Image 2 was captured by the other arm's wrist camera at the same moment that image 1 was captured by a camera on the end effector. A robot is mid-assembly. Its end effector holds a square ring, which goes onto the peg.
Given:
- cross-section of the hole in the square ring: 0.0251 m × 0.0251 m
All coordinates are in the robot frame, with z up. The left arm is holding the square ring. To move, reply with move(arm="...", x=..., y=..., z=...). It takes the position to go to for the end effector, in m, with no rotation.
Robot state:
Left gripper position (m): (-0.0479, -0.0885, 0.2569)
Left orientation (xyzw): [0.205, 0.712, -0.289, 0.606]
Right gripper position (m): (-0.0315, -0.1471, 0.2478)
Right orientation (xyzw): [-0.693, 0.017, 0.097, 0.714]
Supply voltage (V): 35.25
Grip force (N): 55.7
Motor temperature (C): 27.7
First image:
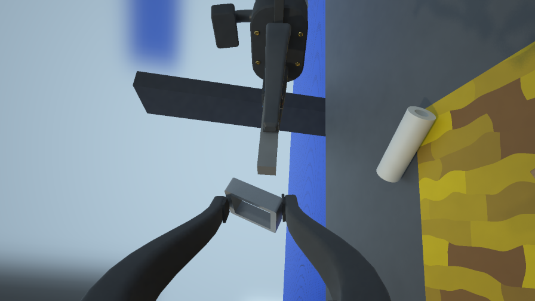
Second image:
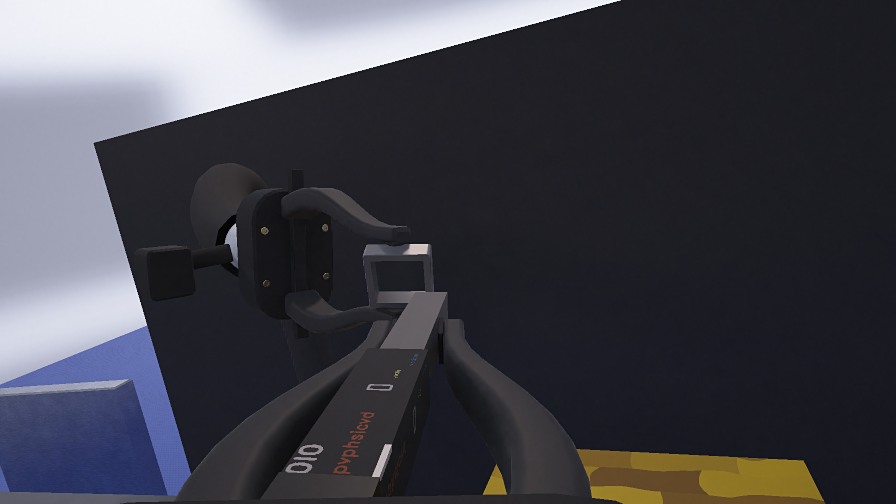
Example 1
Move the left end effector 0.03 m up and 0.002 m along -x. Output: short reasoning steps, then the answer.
Now at (-0.0479, -0.0885, 0.2569)
Move by (-0.0020, 0.0000, 0.0300)
x: -0.0479 - 0.0020 = -0.0499
y: -0.0885 + 0.0000 = -0.0885
z: 0.2569 + 0.0300 = 0.2869
=> move(arm="left", x=-0.0499, y=-0.0885, z=0.2869)
